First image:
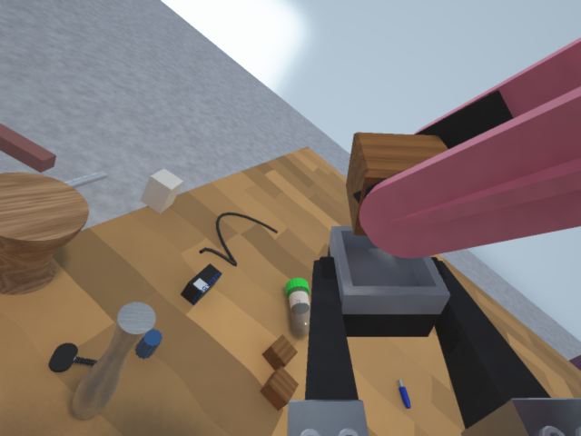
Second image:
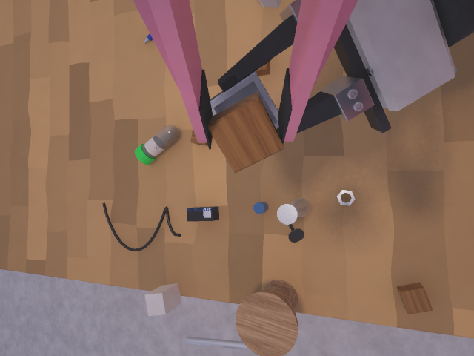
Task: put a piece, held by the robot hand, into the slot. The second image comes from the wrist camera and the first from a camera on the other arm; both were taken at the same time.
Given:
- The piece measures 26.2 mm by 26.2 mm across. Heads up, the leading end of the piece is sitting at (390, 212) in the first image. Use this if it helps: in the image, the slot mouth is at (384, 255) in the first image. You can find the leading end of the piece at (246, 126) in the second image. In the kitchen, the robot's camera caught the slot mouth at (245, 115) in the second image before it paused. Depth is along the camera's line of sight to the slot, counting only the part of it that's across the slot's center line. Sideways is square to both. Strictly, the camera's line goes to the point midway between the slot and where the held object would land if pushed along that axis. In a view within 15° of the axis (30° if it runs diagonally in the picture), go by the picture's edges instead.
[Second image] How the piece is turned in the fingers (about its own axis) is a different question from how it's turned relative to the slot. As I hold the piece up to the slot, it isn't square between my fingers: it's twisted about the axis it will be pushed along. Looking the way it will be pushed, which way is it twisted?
Counterclockwise
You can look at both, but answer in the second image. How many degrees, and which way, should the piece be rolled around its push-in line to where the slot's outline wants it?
4.1° counterclockwise.
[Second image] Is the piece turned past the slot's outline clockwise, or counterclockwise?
clockwise
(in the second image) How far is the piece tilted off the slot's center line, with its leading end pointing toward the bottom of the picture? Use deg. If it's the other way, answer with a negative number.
0.0
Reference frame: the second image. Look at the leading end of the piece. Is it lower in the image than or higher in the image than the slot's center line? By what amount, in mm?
2 mm lower
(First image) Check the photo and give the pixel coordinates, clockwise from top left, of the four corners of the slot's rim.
(340, 230), (409, 231), (436, 286), (352, 286)
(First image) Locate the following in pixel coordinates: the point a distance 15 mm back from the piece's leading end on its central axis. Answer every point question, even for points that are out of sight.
(401, 170)
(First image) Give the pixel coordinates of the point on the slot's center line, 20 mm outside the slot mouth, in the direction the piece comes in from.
(397, 210)
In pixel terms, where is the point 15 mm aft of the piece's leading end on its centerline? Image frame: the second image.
(246, 134)
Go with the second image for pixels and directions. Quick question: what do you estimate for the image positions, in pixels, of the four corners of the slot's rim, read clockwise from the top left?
(213, 107), (253, 80), (277, 122), (238, 146)
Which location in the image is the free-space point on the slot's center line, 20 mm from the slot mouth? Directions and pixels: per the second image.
(245, 123)
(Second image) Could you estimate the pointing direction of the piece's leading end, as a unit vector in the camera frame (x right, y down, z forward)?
[0.03, -0.41, 0.91]
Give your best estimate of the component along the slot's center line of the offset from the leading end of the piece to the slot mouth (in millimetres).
19
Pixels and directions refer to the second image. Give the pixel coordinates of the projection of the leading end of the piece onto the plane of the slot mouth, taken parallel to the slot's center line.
(245, 118)
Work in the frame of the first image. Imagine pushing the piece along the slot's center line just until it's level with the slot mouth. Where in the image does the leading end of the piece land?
(378, 253)
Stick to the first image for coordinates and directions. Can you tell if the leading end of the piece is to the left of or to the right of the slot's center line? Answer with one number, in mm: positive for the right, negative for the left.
-2
